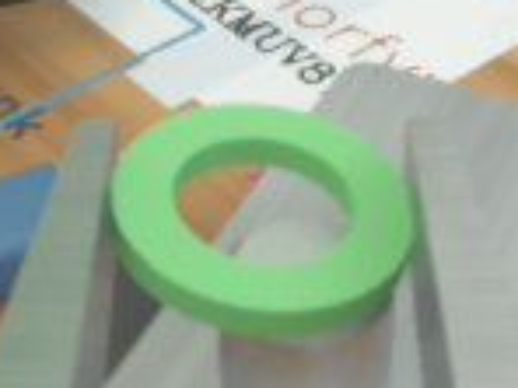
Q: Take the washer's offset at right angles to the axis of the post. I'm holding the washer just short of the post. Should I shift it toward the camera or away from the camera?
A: I should shift it toward the camera.
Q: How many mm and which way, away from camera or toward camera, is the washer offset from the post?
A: 5 mm away from the camera.
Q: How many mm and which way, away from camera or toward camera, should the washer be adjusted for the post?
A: 5 mm toward the camera.
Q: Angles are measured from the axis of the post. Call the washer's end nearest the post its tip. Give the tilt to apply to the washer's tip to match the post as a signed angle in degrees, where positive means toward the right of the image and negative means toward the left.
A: +7°
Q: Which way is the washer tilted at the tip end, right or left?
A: Left
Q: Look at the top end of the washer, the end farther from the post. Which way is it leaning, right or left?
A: Right
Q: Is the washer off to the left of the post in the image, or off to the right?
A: It's off to the left.
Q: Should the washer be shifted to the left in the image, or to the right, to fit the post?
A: It should be shifted to the right.
